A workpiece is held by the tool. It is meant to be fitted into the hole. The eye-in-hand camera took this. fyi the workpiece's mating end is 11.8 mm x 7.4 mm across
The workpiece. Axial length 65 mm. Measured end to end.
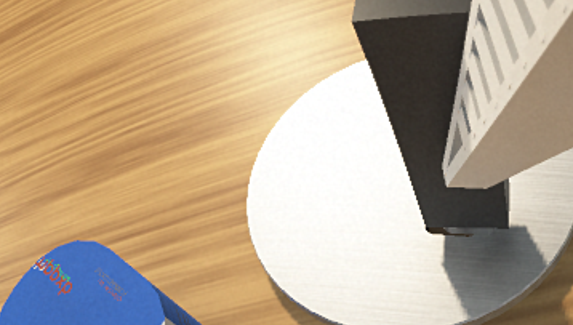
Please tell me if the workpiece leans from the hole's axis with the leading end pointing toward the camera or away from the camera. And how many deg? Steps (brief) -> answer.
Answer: Leading end at [470, 220]
50 mm back along its center line: [434, 61]
If it were straight, that would be at [434, 61]
The difference has a component of 0.0 px away from the camera
At about 4.33 px/mm, that's 0.0 / 4.33 = 0.0 mm
Its back end leans asin(0.0 / 50) = 0° that way
Answer: 0 degrees
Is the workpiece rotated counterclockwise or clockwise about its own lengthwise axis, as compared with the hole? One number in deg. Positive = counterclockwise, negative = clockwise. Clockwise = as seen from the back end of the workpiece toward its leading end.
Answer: 3
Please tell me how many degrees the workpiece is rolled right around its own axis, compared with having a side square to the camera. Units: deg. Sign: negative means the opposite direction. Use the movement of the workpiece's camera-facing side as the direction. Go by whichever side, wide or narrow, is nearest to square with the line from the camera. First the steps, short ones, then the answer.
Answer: Across its leading end, its midline runs from [446, 220] to [495, 221]
Square to the camera, that would run from [446, 225] to [495, 216]
So it's rolled about 13° left
Answer: -13
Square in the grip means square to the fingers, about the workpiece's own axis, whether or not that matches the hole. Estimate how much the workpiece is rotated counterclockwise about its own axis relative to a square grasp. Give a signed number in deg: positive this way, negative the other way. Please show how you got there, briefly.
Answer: Across its leading end, its midline runs from [446, 220] to [495, 221]
Square in the fingers, that would run from [446, 224] to [495, 216]
So it's rolled about 13° clockwise
Answer: -13
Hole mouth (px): [452, 220]
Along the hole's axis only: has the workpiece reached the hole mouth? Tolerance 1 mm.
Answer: Yes
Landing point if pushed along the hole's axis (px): [470, 220]
